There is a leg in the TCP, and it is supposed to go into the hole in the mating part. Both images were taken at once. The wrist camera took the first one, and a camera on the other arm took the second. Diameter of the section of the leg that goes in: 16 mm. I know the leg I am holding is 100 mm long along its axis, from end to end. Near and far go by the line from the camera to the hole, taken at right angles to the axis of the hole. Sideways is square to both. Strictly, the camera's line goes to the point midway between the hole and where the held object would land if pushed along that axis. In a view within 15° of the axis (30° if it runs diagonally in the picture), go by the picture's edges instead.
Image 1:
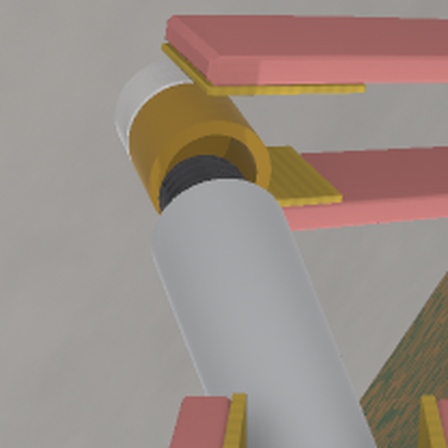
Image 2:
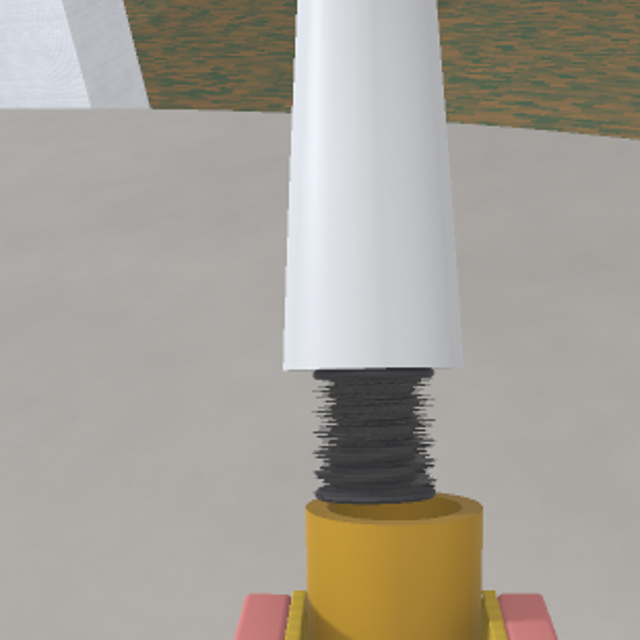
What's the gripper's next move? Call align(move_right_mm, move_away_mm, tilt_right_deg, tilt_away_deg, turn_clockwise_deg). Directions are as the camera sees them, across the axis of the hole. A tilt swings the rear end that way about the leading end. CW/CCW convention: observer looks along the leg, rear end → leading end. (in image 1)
align(2.7, -1.0, 4, 2, 0)
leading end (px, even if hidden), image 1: (201, 192)
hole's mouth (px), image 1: (210, 178)
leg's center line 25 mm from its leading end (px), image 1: (231, 268)
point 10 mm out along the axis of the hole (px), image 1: (227, 205)
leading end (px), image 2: (375, 497)
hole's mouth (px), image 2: (394, 506)
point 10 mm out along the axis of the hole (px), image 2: (394, 427)
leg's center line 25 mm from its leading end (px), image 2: (372, 299)
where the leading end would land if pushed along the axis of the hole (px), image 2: (375, 503)
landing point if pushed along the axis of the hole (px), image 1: (200, 190)

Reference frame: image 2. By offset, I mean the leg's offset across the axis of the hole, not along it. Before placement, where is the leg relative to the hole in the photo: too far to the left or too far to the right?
It's too far to the left.

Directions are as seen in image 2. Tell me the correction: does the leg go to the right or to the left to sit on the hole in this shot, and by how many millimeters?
To the right, 2.4 millimeters
